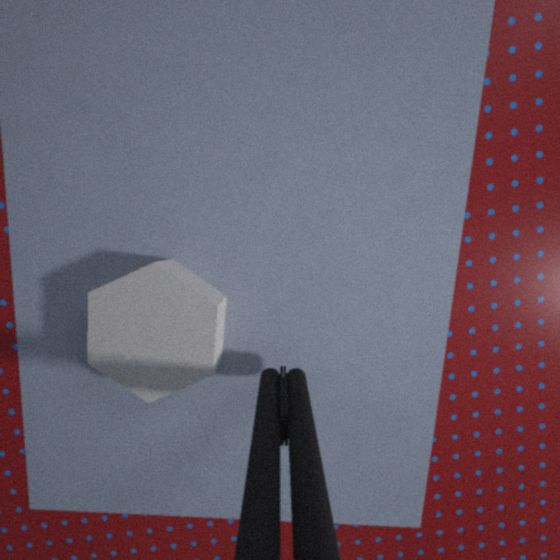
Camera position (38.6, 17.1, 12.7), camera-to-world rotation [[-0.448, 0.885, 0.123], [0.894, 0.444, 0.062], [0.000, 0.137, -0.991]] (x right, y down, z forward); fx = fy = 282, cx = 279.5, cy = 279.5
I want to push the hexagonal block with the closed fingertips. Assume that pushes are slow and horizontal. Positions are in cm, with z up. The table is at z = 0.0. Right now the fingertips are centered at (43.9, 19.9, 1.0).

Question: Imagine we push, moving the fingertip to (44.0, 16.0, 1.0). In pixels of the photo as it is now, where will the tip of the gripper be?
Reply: (200, 343)

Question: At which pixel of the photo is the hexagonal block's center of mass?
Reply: (161, 327)

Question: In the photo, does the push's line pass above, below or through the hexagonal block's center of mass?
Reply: Through it

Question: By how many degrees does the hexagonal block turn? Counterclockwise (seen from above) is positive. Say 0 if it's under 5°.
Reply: 0
